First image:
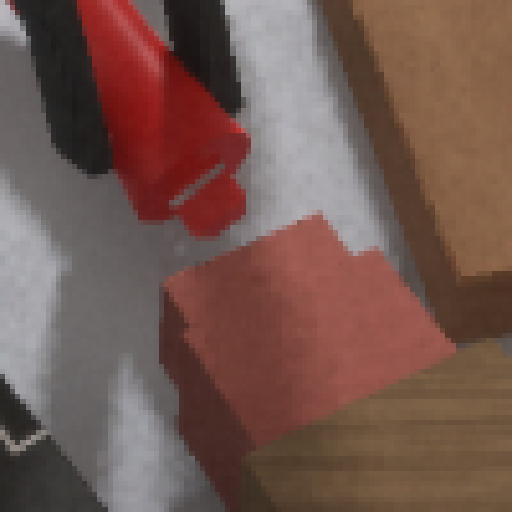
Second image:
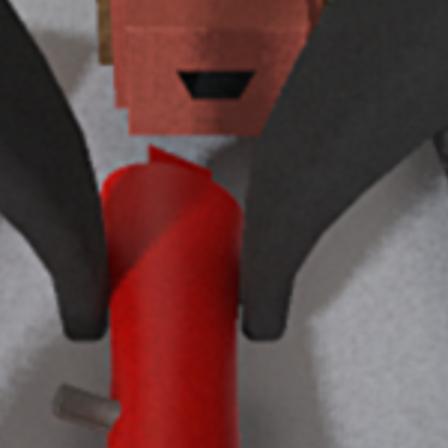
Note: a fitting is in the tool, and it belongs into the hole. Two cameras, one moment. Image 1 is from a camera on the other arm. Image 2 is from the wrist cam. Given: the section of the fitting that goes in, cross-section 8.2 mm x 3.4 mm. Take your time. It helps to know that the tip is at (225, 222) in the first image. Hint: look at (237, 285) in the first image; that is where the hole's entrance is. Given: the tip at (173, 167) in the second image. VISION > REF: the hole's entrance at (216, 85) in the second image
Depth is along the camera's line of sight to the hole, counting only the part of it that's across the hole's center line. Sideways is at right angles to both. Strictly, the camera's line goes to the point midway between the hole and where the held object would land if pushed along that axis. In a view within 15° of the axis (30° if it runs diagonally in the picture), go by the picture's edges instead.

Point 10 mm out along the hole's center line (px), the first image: (194, 224)
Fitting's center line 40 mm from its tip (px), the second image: (174, 424)
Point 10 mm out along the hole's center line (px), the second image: (217, 138)
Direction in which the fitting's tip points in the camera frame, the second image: [-0.01, -0.73, 0.69]
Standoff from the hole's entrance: 10.8 mm
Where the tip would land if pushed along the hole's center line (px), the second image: (174, 109)
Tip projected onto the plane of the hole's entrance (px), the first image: (271, 286)

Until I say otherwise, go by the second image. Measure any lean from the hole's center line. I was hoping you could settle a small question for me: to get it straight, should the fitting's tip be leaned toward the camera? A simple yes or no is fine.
Yes

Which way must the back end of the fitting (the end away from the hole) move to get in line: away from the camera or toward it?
Away from the camera

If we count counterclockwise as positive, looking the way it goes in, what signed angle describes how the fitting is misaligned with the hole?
-28°

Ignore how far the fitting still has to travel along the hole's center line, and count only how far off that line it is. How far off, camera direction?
3.4 mm too far from the camera.

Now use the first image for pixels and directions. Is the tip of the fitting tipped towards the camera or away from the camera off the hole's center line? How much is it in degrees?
Away, 2 degrees

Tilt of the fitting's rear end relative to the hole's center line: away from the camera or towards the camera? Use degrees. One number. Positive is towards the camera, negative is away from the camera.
+2
